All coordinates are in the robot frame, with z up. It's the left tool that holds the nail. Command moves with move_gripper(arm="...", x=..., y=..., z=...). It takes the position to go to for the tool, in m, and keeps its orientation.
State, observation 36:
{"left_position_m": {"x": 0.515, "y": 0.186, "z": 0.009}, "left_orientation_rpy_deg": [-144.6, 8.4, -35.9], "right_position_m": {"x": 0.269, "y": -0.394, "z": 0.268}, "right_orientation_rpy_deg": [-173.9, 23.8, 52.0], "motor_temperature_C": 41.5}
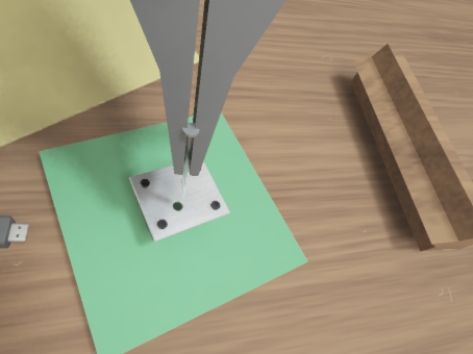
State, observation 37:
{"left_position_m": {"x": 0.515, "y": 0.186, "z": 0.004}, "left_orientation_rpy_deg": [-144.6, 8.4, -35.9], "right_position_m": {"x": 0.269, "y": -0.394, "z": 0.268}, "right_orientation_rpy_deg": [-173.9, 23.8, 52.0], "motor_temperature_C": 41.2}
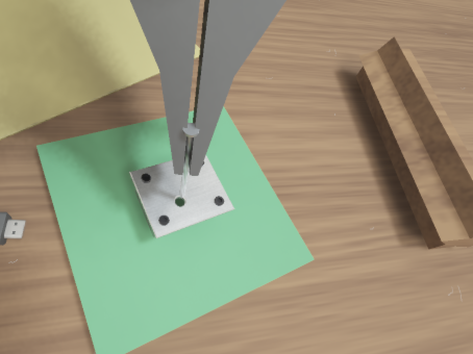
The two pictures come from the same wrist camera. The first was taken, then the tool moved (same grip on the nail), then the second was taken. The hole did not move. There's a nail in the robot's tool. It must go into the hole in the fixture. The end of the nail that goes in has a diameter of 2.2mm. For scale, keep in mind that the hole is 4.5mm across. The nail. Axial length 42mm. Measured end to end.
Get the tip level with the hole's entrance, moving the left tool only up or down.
move_gripper(arm="left", x=0.515, y=0.186, z=0.002)
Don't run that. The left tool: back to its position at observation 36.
move_gripper(arm="left", x=0.515, y=0.186, z=0.009)
